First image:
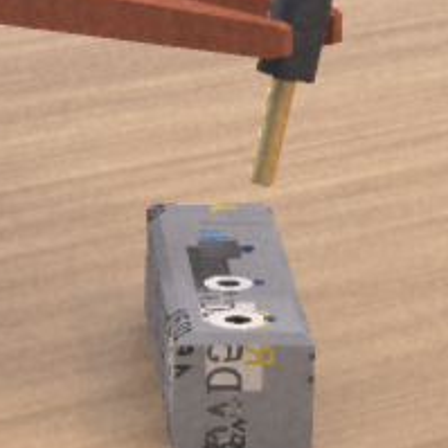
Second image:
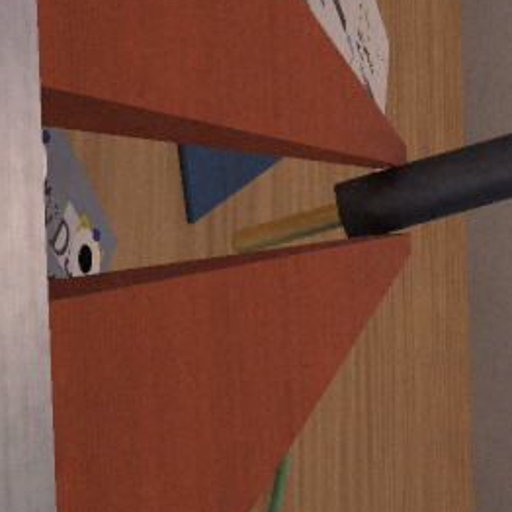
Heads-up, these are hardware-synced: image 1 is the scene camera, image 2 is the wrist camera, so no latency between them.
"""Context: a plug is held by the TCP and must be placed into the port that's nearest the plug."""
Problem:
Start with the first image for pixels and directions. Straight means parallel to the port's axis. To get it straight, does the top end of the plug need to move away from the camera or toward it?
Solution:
Toward
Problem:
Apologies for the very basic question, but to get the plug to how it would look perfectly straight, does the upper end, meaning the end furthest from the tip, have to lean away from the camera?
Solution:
No
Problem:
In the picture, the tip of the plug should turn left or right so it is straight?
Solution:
right
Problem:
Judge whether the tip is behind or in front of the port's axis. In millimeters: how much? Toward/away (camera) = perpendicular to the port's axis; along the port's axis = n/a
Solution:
1.0 mm in front
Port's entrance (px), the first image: (238, 319)
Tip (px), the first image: (260, 184)
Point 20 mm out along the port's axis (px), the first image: (240, 202)
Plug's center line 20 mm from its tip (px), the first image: (287, 63)
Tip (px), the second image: (234, 244)
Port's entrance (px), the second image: (85, 259)
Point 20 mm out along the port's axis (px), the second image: (207, 253)
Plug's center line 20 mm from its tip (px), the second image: (356, 209)
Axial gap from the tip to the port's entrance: 23.3 mm
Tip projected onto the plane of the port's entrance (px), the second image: (94, 250)
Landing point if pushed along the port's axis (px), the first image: (257, 322)
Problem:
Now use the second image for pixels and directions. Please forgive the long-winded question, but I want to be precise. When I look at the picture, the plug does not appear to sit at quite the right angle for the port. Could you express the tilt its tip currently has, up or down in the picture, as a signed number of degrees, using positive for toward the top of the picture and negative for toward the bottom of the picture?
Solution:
-13°
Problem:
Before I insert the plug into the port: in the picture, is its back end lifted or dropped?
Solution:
Lifted
